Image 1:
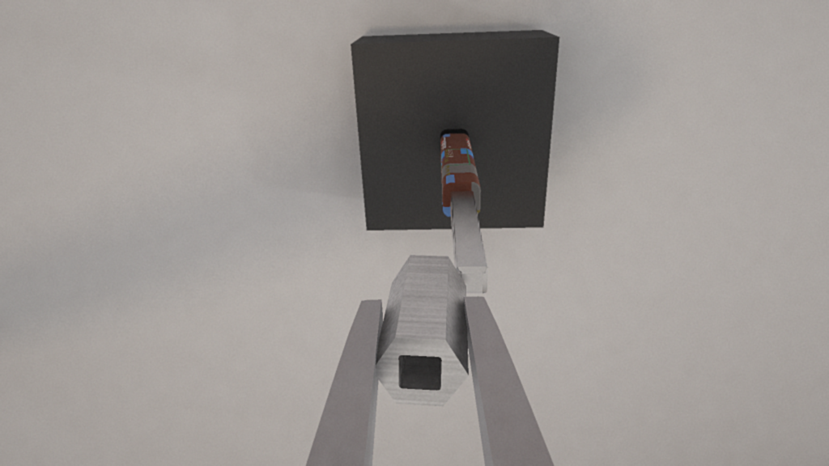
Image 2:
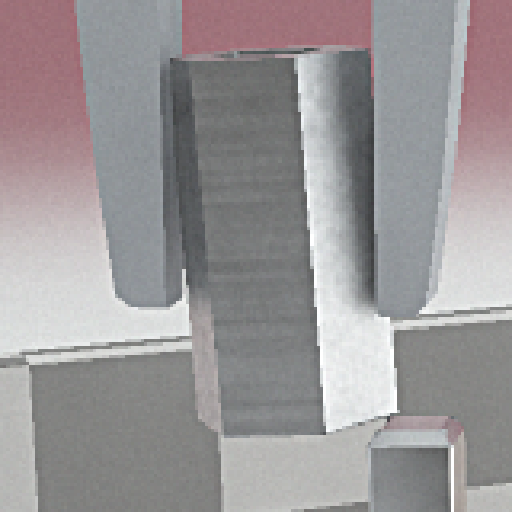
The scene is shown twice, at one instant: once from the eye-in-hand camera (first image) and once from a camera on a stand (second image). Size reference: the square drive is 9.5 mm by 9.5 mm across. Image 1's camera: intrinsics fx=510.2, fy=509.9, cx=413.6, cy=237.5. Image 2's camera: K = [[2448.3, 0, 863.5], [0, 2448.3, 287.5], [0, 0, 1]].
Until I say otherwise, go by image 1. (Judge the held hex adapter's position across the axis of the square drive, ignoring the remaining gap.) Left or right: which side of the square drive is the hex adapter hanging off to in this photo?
left

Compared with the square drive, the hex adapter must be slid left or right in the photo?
Right

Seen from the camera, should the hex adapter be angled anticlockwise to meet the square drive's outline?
Yes

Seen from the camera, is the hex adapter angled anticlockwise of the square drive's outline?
No

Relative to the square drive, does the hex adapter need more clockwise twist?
No.

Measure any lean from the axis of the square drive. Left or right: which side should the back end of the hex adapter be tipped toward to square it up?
Right
